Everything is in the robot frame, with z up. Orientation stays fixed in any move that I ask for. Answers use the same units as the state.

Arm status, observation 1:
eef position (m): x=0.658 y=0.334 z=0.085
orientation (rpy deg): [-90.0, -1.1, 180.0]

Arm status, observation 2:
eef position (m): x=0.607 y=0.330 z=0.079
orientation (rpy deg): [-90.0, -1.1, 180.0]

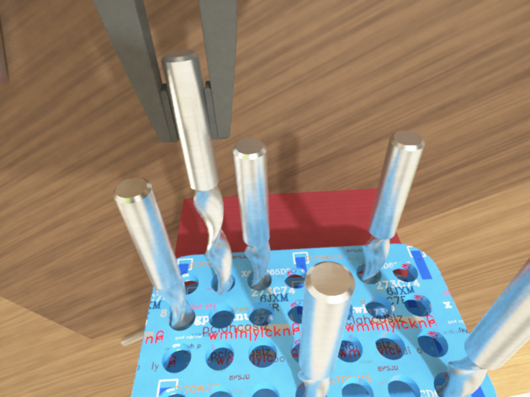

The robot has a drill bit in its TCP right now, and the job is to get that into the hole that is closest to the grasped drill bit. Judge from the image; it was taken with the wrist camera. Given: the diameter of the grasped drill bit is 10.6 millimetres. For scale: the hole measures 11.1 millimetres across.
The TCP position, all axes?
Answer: x=0.607 y=0.330 z=0.079

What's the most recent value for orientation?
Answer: [-90.0, -1.1, 180.0]
